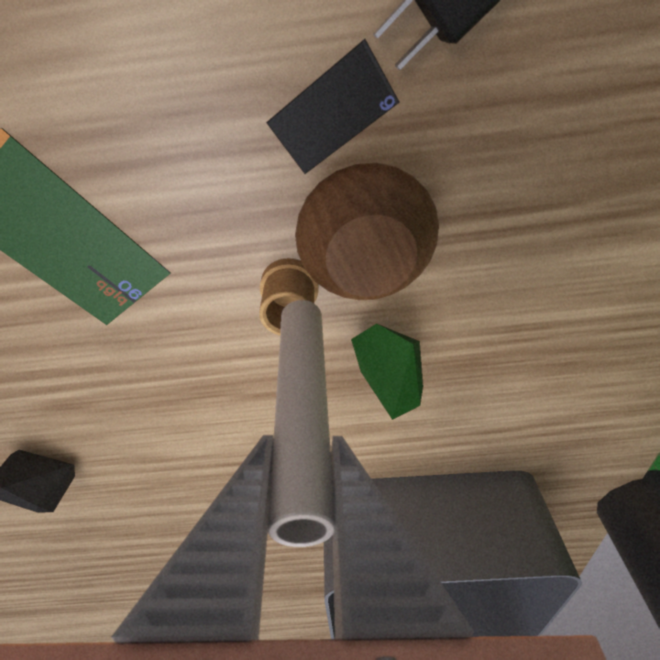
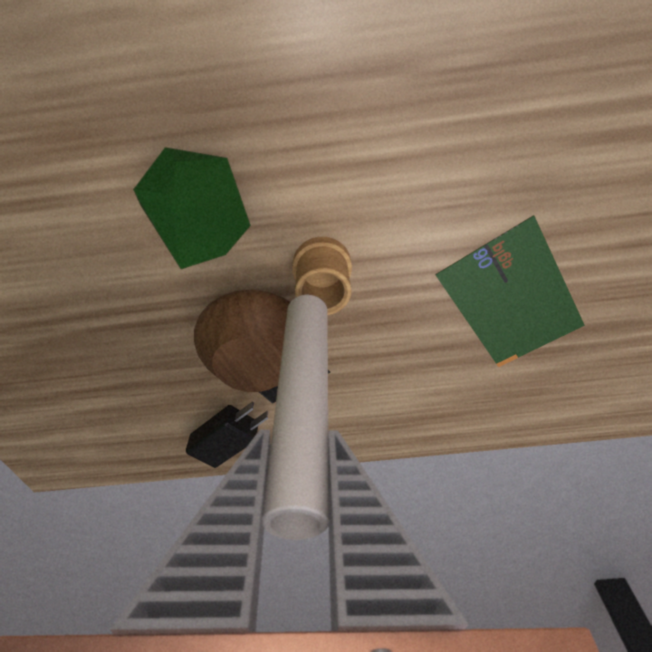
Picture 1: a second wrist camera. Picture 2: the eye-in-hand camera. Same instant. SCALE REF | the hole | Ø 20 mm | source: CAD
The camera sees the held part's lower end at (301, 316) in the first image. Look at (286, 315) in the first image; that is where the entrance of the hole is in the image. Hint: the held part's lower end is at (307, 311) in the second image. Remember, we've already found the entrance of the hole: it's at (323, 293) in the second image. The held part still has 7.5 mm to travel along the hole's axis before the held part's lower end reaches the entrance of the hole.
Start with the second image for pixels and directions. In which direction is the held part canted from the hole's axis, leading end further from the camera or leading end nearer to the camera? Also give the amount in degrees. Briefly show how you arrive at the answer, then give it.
Leading end at (307, 311)
50 mm back along its center line: (302, 393)
If it were straight, that would be at (306, 392)
The difference has a component of 1.1 px further from the camera
At about 1.93 px/mm, that's 1.1 / 1.93 = 0.6 mm
Its back end leans asin(0.6 / 50) = 1° that way, so its leading end points nearer to the camera
=> 1° nearer
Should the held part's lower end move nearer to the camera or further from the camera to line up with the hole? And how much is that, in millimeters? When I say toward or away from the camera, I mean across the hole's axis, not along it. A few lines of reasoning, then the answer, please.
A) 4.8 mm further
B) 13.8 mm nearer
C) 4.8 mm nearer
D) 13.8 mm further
The second image: leading end at (307, 311), hole at (323, 293)
The first image: leading end at (301, 316), hole at (286, 315)
Let g be the gap along the axis, d the offset away from the second image's camera, and s the offset to the right in the second image
s ≈ -7.4 mm
In the second image it looks 7.9 mm out along the axis: 0.54 g + 0.84 d + 0.03 s = 7.9
In the first image it looks -0.1 mm out along the axis: 0.6 g - 0.8 d + 0.11 s = -0.1
Solving: g = 7.6 mm, d = 4.8 mm
=> C
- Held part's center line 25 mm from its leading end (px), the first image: (301, 353)
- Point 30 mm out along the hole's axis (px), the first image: (283, 358)
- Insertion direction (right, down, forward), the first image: [-0.03, -0.62, 0.78]
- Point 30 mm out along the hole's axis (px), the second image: (324, 333)
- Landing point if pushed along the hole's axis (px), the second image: (307, 302)
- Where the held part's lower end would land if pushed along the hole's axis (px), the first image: (302, 307)
